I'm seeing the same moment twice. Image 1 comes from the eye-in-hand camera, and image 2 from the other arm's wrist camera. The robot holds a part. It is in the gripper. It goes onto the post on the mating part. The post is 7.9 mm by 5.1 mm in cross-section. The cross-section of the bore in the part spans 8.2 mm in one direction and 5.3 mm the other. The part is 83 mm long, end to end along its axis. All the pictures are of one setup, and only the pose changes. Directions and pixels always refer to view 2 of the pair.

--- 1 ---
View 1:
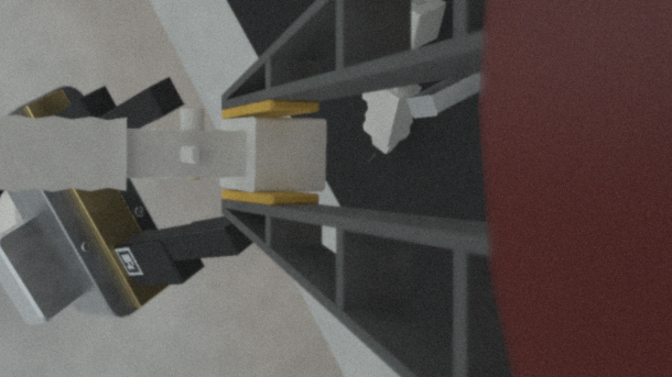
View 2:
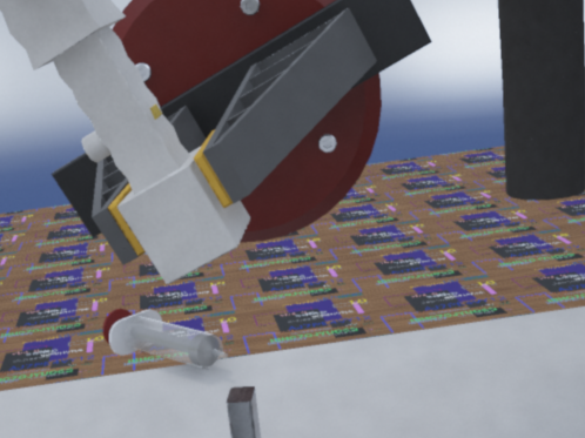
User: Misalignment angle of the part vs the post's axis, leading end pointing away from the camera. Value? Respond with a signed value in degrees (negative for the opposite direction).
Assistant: -2
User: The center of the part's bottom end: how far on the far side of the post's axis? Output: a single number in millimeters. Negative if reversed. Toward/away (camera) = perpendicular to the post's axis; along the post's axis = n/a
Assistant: -4
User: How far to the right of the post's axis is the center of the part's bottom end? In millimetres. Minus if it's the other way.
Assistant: -2
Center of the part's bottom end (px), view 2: [210, 250]
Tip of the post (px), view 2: [240, 394]

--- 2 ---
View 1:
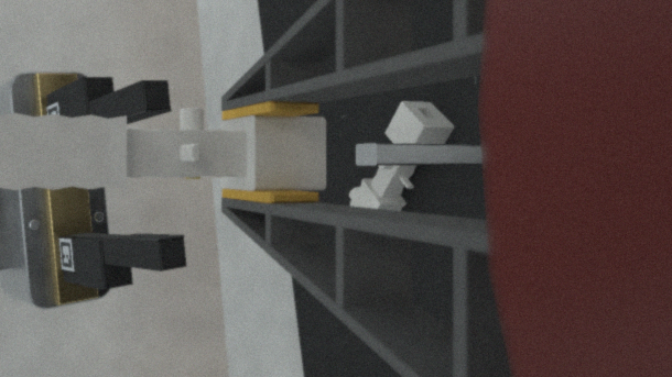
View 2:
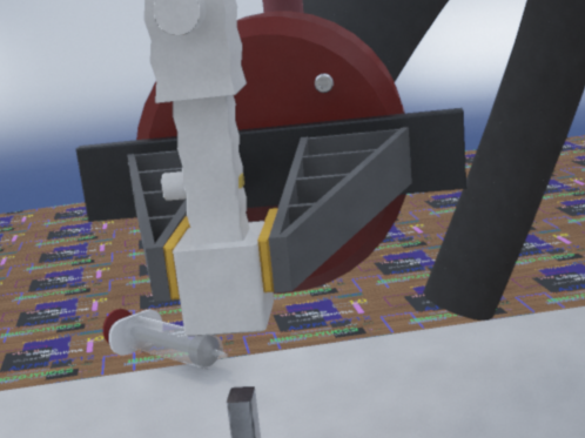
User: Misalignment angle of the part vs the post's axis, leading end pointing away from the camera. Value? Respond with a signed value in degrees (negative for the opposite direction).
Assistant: 0
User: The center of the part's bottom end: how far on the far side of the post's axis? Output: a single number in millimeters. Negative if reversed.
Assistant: 0
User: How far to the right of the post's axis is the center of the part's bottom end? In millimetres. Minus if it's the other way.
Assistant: 0
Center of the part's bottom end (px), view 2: [231, 318]
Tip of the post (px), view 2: [240, 394]

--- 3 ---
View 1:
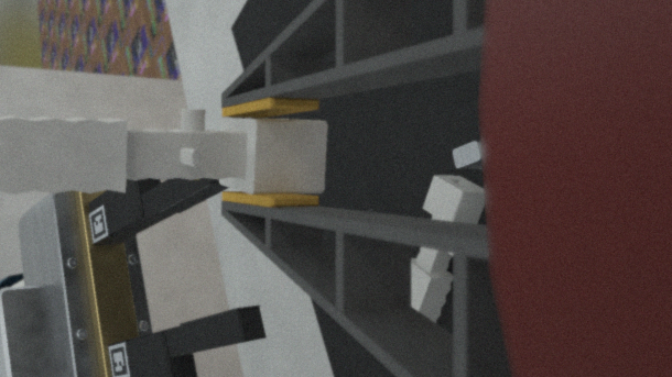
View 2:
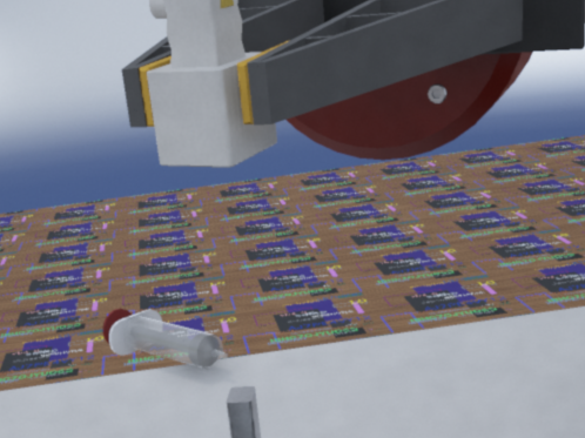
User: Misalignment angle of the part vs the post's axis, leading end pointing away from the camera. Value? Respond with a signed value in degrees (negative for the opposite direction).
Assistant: 4
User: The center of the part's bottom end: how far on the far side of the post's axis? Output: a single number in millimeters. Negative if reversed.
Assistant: 0
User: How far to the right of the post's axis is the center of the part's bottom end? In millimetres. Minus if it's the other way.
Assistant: 2
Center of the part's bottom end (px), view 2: [219, 154]
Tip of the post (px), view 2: [240, 394]
